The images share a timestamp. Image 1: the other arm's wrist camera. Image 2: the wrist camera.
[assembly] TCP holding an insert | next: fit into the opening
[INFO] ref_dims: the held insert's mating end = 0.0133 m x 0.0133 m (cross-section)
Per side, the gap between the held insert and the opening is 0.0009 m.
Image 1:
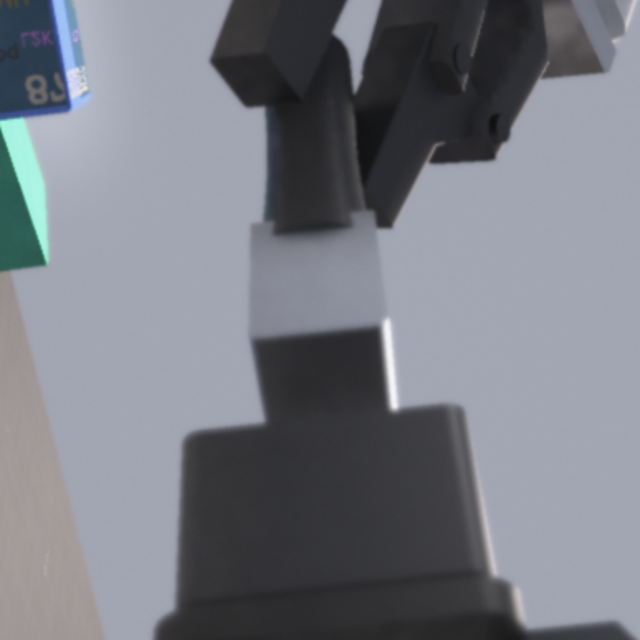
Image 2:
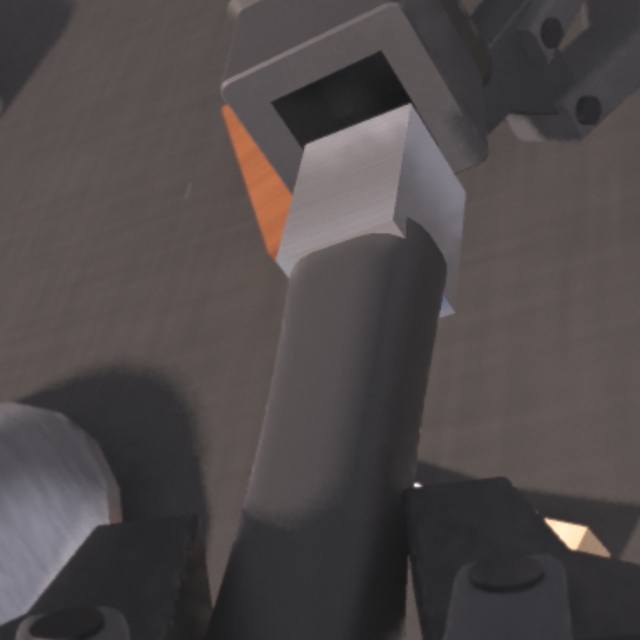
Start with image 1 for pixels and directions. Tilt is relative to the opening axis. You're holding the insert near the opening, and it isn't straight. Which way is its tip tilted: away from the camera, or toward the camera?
toward
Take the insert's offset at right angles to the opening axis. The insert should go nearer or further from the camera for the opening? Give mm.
Further, 4.5 mm.
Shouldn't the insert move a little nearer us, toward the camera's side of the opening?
No
